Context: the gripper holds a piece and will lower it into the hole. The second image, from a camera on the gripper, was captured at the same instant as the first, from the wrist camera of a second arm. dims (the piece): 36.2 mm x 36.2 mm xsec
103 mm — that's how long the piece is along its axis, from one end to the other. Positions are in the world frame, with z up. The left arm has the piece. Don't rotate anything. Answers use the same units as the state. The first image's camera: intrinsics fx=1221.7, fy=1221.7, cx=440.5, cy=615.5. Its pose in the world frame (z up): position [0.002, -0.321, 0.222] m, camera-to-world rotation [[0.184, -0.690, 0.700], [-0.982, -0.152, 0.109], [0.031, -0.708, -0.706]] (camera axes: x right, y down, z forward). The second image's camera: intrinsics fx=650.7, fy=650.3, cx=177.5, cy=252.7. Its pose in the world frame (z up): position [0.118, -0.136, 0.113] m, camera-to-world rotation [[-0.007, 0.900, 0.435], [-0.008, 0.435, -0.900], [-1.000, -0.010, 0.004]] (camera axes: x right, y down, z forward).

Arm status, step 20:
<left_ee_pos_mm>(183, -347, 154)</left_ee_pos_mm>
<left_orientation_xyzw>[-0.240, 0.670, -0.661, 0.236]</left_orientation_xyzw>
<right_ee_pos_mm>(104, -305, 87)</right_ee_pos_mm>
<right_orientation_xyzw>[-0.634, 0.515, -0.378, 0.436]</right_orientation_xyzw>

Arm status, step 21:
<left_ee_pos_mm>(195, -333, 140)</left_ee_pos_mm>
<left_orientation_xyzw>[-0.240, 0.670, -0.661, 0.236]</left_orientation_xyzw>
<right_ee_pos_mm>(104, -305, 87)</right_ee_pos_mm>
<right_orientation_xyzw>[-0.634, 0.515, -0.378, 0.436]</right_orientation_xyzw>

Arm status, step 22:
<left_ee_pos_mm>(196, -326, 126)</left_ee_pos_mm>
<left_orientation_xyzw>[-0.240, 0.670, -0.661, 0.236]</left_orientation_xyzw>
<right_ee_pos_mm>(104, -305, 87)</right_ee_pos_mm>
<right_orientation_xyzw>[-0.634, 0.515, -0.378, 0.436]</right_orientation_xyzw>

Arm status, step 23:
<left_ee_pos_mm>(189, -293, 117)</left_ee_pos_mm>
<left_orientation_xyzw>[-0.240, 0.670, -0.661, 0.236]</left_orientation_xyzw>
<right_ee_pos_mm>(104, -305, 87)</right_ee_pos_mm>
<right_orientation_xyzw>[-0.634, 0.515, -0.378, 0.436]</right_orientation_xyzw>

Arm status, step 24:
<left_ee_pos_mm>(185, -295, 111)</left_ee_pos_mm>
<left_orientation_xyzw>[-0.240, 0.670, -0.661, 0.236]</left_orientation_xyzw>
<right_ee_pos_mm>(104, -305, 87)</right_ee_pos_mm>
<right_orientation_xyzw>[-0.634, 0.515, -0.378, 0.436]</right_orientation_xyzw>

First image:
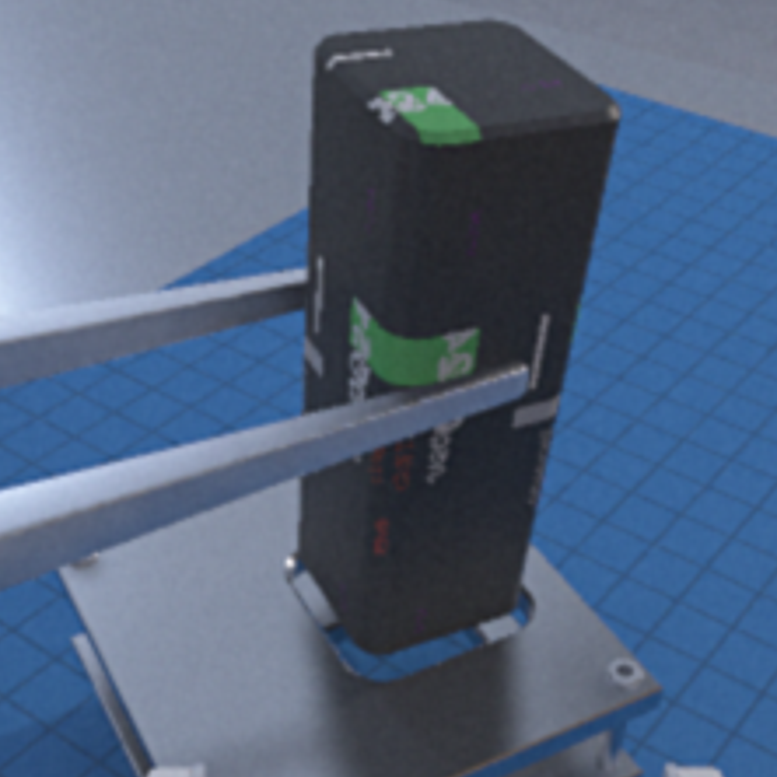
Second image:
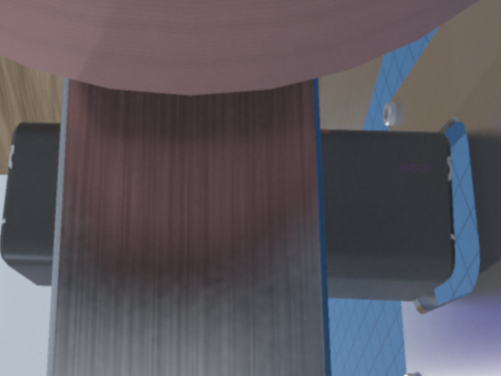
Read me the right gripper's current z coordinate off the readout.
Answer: 87
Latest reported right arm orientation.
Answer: [-0.634, 0.515, -0.378, 0.436]
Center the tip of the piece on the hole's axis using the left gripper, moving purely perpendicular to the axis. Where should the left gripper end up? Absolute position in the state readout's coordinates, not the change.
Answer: (185, -296, 111)
